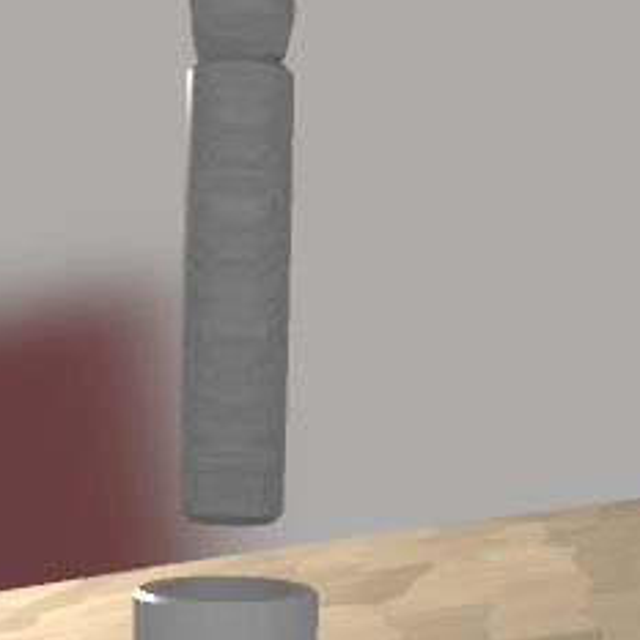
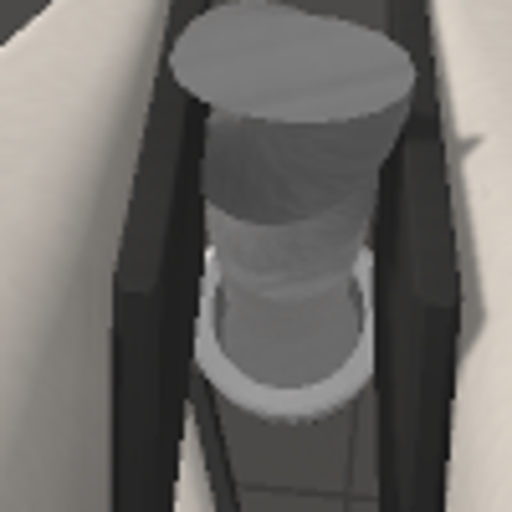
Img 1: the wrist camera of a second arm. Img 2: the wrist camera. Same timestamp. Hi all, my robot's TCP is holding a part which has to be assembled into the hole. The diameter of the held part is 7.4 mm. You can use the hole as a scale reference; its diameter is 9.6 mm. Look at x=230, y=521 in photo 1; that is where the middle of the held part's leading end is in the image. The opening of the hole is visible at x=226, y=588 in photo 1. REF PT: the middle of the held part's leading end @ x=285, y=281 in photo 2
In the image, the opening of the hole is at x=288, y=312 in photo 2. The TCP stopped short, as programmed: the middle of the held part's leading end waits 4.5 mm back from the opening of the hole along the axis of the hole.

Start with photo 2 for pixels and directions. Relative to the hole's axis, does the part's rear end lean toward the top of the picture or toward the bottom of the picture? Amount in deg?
0 degrees
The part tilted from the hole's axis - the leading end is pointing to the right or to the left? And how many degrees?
1 degree left
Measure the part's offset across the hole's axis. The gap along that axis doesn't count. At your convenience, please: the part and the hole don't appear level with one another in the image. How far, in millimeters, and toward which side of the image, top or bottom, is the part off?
Toward the top, 2 mm
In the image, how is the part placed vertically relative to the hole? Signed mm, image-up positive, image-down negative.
+2 mm
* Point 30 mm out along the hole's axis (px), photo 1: x=230, y=158
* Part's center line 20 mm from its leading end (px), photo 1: x=237, y=238
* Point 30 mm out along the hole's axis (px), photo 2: x=282, y=269
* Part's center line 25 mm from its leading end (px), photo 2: x=286, y=237
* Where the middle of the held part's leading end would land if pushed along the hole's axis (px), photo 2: x=286, y=287
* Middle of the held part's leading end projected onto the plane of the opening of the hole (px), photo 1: x=229, y=584
